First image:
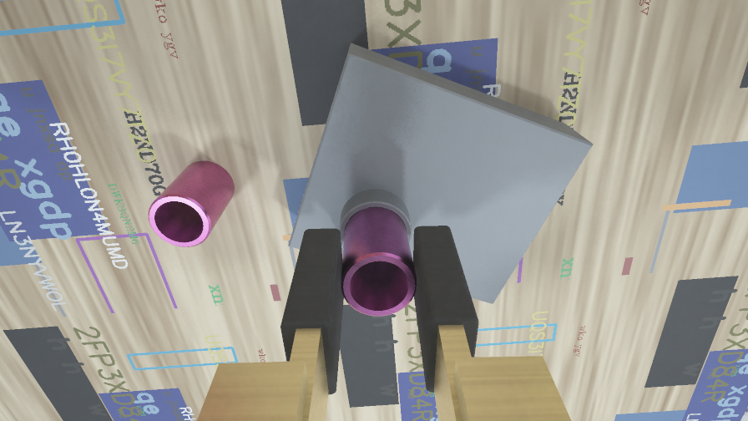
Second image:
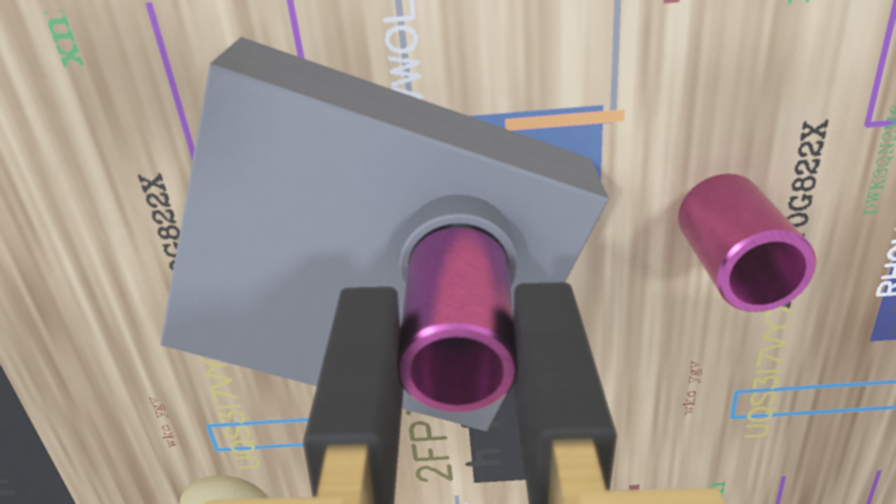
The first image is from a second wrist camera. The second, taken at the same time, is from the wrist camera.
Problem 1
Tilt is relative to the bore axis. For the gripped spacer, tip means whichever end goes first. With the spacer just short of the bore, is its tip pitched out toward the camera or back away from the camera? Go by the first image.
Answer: Back away from the camera
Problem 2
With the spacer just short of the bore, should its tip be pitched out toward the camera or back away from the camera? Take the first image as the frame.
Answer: Out toward the camera
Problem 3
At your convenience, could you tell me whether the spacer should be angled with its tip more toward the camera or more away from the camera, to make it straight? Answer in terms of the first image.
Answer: Toward
